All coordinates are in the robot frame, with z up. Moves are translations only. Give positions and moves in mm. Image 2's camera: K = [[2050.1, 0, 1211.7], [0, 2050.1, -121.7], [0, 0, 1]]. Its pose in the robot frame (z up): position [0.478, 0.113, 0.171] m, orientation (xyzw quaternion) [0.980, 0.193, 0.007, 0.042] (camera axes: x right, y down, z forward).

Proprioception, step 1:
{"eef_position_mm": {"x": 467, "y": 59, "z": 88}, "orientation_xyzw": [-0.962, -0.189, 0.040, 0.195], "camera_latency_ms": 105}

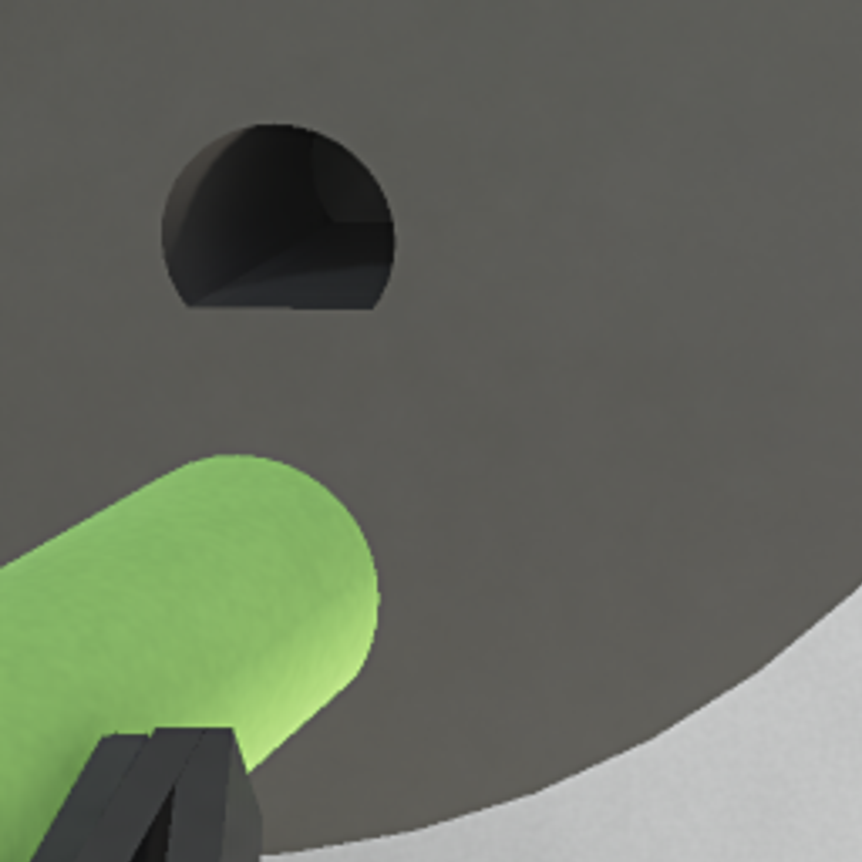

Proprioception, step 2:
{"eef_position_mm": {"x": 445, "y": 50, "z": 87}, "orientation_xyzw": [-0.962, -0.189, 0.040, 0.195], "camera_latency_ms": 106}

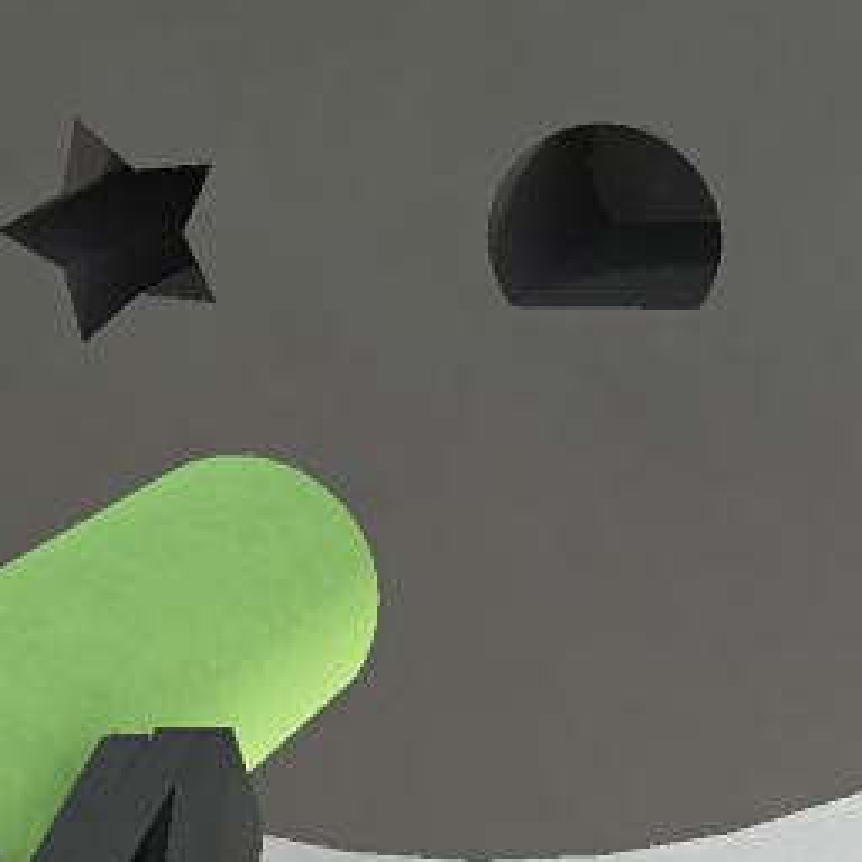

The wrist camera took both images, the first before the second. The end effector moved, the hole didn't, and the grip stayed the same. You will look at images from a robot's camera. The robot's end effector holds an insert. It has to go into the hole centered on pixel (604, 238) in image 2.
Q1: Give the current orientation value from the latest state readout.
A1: [-0.962, -0.189, 0.040, 0.195]

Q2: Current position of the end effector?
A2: {"x": 445, "y": 50, "z": 87}
